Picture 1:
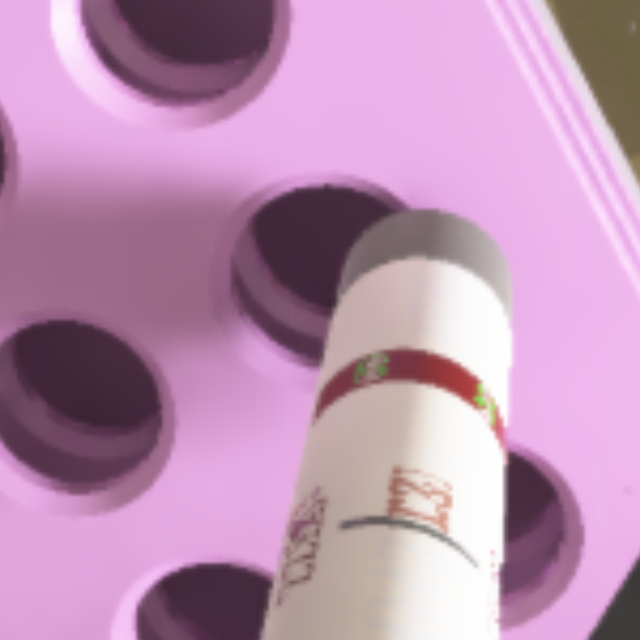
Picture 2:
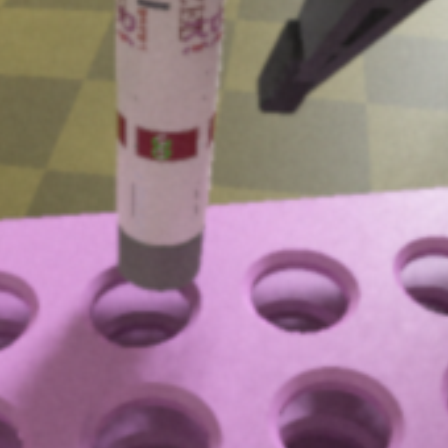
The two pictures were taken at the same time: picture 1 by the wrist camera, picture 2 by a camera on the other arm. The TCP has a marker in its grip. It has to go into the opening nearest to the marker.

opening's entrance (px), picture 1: (325, 285)
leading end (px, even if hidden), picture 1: (427, 283)
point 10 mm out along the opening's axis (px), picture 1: (313, 324)
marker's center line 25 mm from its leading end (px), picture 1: (410, 409)
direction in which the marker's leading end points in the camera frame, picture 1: [0.00, -0.50, 0.86]
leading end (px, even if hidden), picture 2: (158, 265)
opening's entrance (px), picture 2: (140, 302)
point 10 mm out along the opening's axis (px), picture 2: (137, 261)
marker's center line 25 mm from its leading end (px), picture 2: (164, 156)
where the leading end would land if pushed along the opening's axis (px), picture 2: (159, 267)
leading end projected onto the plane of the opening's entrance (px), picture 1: (427, 281)
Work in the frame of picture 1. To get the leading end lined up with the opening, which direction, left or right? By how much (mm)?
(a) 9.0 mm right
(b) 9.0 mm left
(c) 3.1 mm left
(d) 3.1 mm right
b
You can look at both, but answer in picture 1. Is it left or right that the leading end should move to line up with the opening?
left
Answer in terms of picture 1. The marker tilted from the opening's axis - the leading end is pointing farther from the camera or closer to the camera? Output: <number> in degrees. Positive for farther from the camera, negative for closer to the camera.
-4
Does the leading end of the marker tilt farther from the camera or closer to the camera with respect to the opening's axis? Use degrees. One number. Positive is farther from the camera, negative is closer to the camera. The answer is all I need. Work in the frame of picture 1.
-4
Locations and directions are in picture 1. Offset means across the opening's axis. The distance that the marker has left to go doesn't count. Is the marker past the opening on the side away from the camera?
No
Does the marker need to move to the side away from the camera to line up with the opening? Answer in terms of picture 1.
Yes
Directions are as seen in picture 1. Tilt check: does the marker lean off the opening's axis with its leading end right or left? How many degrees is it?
1 deg left
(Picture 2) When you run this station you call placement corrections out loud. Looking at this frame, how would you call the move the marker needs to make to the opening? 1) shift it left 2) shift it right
1
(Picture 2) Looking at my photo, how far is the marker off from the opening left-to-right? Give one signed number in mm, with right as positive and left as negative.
+3.7 mm
